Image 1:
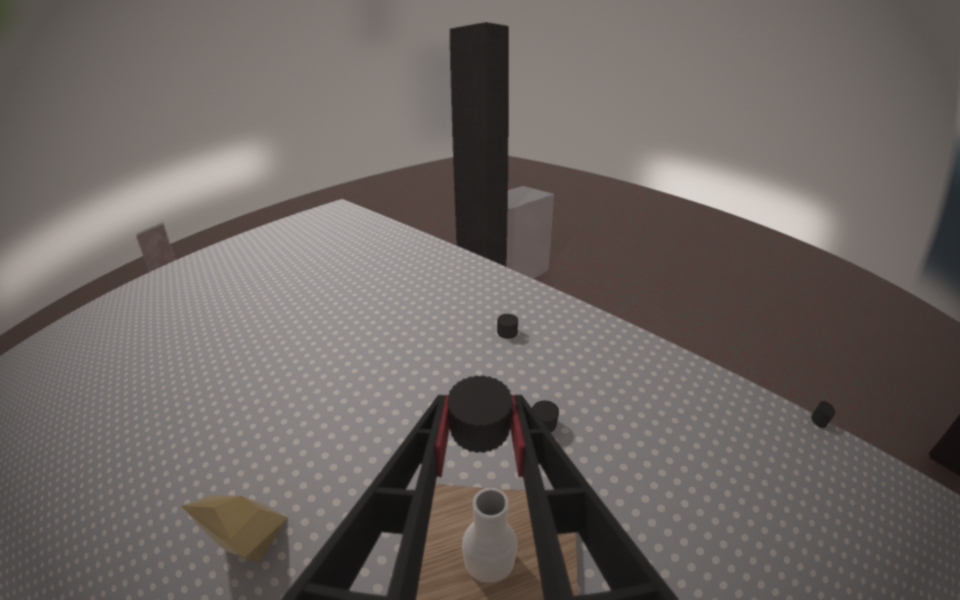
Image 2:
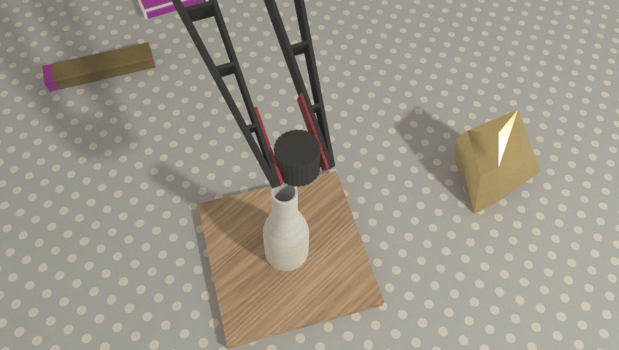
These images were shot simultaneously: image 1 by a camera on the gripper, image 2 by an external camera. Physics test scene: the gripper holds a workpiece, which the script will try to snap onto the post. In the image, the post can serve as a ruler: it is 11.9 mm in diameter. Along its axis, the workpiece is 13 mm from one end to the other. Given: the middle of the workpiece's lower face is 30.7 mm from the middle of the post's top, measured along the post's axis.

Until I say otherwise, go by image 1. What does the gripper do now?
Swing the workpiece's top 3° away from the camera, pivoting on its bottom. Move the workpiece 3 mm right and 8 mm towards the camera. Then push it straight on.
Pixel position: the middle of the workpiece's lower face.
(479, 427)
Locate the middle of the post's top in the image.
(490, 502)
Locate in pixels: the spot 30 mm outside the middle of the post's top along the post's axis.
(491, 453)
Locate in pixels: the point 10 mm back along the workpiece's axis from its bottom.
(479, 406)
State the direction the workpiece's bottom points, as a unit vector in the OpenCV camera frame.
[0.00, 0.82, 0.58]
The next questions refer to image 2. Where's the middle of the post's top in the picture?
(284, 191)
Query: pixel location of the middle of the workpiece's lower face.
(298, 168)
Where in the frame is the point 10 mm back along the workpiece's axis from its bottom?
(297, 152)
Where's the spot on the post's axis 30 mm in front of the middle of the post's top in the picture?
(282, 154)
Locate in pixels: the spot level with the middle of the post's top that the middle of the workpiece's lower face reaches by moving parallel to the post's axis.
(298, 205)
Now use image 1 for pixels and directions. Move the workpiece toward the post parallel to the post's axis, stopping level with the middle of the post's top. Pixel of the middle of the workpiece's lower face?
(481, 481)
